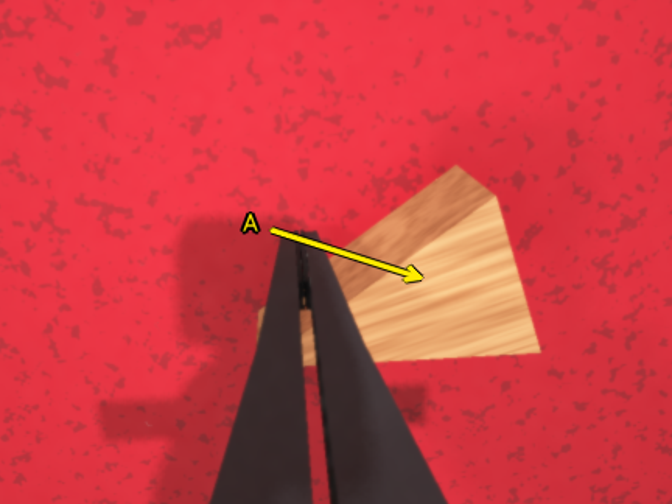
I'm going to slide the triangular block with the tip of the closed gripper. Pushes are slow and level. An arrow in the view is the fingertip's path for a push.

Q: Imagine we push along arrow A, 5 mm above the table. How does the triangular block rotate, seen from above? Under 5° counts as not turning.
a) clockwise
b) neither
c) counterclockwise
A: c
